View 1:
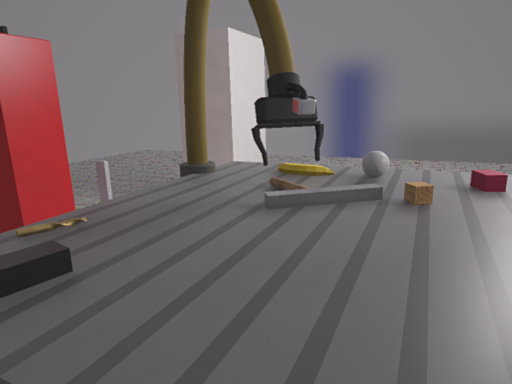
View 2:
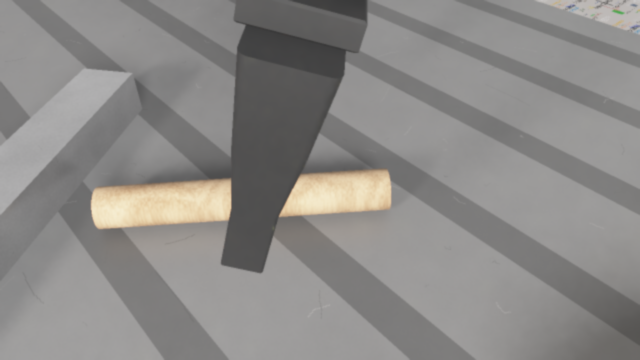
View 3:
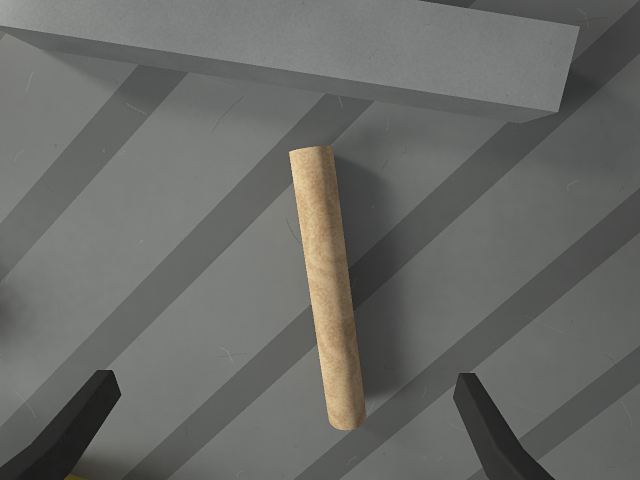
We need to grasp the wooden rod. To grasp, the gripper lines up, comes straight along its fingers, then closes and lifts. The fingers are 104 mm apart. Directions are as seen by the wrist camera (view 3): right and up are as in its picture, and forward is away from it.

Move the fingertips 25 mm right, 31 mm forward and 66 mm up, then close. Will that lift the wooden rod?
Yes.

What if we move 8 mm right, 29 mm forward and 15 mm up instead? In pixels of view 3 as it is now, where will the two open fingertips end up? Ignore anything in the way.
(183, 312) and (445, 314)
